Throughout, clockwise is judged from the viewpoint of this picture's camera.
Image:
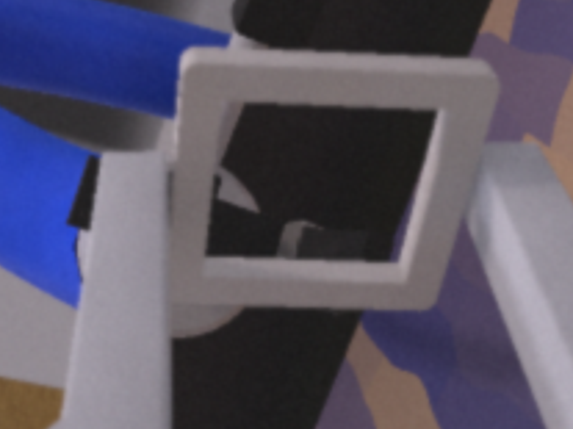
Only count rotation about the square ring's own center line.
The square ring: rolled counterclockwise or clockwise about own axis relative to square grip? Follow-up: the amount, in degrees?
5 degrees clockwise
